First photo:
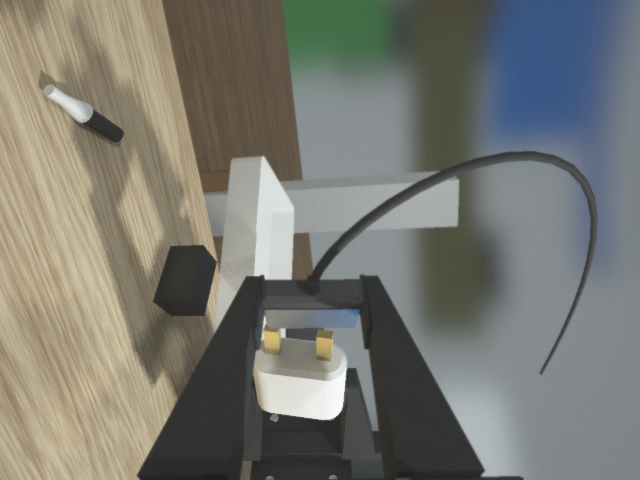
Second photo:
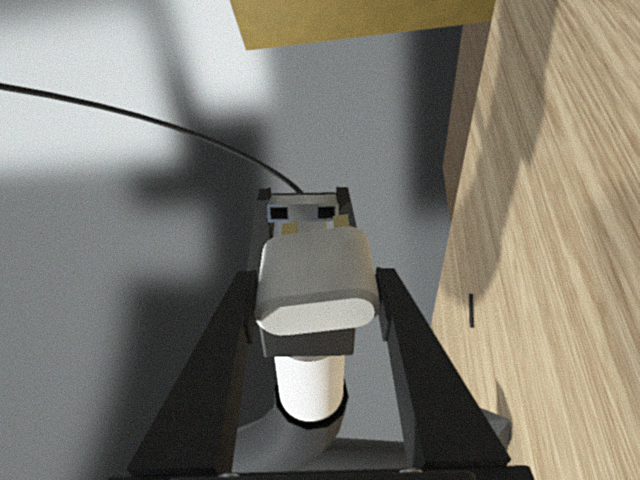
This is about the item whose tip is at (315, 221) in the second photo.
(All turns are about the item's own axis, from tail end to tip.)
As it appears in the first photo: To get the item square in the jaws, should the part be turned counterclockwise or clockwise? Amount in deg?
counterclockwise, 8.6°

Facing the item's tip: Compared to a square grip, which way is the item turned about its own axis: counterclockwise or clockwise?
clockwise

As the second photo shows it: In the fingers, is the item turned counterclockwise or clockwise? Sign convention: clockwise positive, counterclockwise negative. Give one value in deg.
-8.6
